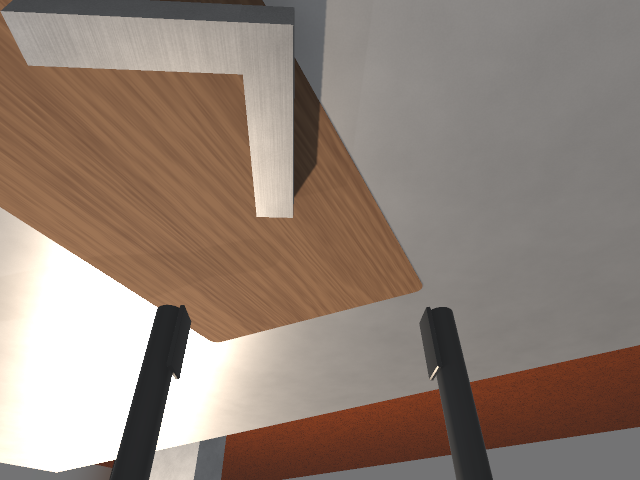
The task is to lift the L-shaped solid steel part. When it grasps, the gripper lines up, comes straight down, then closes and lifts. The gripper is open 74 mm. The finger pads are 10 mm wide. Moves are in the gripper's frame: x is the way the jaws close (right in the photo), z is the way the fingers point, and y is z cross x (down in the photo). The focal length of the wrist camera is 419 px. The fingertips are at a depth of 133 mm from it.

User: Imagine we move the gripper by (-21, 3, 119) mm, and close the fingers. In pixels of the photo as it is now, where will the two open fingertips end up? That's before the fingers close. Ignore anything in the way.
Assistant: (192, 105) and (340, 108)

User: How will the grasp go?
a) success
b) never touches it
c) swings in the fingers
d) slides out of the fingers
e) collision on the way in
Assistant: a

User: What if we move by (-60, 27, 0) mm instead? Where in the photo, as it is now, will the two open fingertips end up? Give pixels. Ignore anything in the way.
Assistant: (33, 349) and (241, 350)

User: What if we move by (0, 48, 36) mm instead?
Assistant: (225, 296) and (386, 297)

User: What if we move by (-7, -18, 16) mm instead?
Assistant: (162, 237) and (403, 240)
